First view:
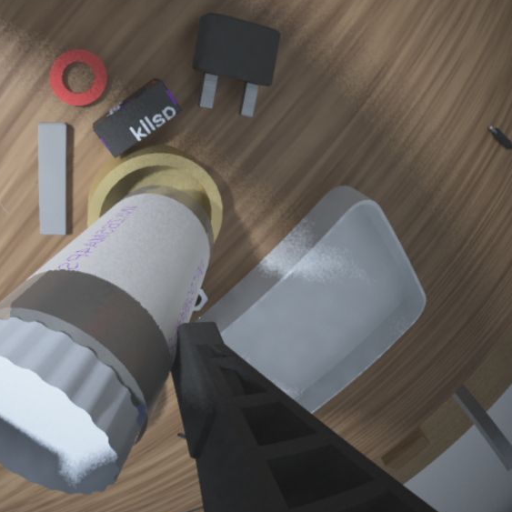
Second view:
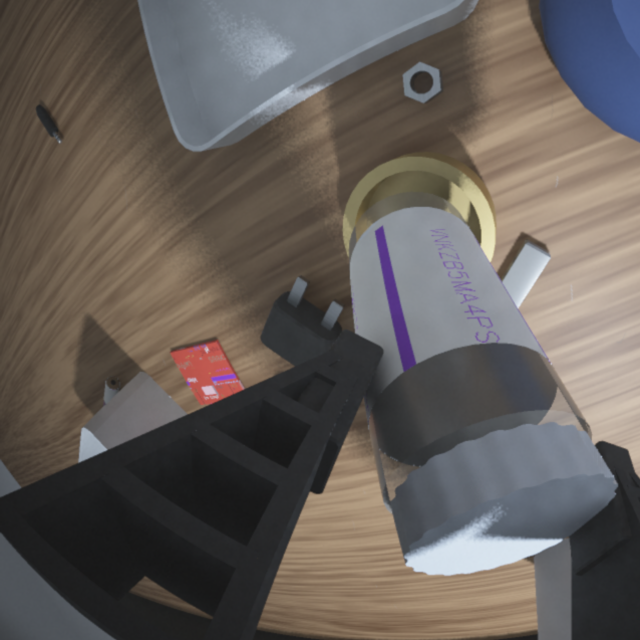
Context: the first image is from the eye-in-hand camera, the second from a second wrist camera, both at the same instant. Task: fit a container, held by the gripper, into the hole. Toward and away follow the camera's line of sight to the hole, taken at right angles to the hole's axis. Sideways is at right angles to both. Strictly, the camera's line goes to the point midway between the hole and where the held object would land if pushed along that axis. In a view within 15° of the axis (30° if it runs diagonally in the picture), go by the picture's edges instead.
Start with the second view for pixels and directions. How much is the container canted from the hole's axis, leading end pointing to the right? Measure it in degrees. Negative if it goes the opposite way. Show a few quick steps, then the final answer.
Leading end at [409, 246]
50 mm back along its center line: [436, 329]
If it were straight, that would be at [372, 301]
The difference has a component of 56.5 px to the right
At about 3.29 px/mm, that's 56.5 / 3.29 = 17.2 mm
Its tail end leans asin(17.2 / 50) = 20° that way, so its leading end points to the left
Answer: -20
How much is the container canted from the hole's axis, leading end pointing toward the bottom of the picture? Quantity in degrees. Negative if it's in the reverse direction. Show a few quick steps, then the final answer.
Leading end at [409, 246]
50 mm back along its center line: [436, 329]
If it were straight, that would be at [372, 301]
The difference has a component of 34.8 px toward the bottom of the picture
At about 3.07 px/mm, that's 34.8 / 3.07 = 11.3 mm
Its tail end leans asin(11.3 / 50) = 13° that way, so its leading end points toward the top of the picture
Answer: -13
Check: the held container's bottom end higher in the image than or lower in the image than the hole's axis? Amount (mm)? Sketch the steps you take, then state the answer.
Leading end at [409, 246], hole at [416, 235]
Gap along the axis ≈ 15.6 mm
Pushed straight in, it lands at [417, 235]
Its miss has a component of 0.7 px toward the top of the picture
Scale that way ≈ 2.24 px/mm
Offset = 0.7 / 2.24 = 0.3 mm
Answer: 0.3 mm higher
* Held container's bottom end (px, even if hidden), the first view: [161, 235]
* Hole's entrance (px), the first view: [156, 220]
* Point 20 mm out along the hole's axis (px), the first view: [163, 238]
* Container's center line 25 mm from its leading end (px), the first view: [145, 258]
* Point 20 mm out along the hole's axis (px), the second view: [405, 250]
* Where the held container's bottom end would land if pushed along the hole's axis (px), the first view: [156, 221]
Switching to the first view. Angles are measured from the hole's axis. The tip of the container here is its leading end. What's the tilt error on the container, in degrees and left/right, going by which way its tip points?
21° right
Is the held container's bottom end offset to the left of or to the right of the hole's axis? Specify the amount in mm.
0.3 mm left
